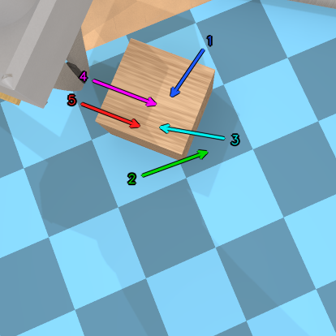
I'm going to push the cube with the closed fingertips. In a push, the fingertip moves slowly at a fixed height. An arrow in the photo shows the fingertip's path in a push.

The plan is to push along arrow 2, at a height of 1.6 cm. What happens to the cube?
It slides, and turns counterclockwise by about 30° (seen from above).

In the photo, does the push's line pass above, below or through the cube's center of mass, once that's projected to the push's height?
Below it

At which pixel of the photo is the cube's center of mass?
[159, 104]

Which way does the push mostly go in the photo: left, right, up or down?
right

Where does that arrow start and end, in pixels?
From [142, 175] to [205, 152]
